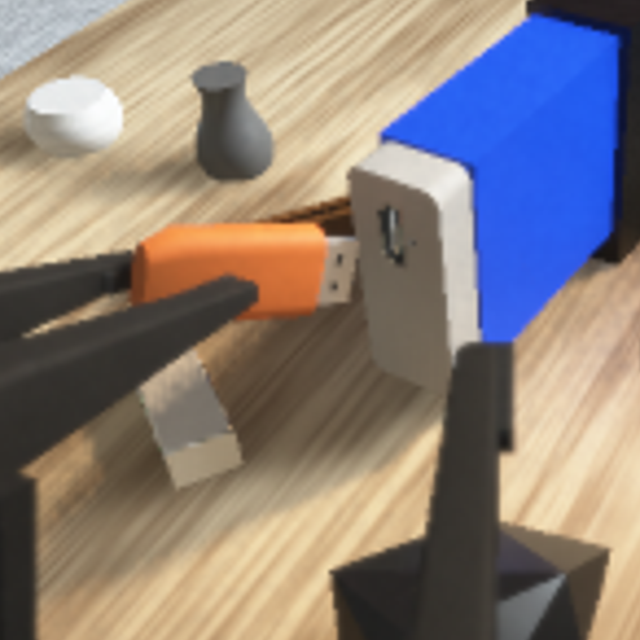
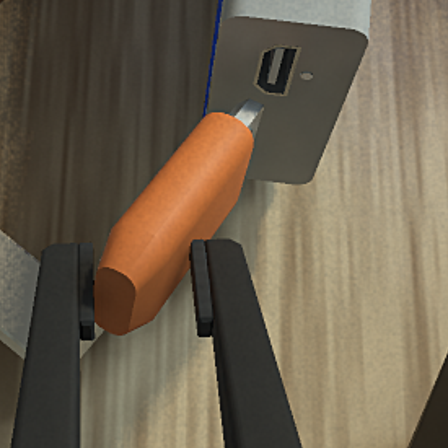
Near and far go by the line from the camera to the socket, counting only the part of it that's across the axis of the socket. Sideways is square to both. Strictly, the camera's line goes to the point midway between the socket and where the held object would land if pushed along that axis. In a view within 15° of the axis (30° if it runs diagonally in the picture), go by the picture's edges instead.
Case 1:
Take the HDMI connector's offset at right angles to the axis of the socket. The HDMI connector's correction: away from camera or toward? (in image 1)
Toward the camera.

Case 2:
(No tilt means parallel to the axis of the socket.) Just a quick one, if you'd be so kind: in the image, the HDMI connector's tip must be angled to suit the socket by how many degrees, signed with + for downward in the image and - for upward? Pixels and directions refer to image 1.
-31°

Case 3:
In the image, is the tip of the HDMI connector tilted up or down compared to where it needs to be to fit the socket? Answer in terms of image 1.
down
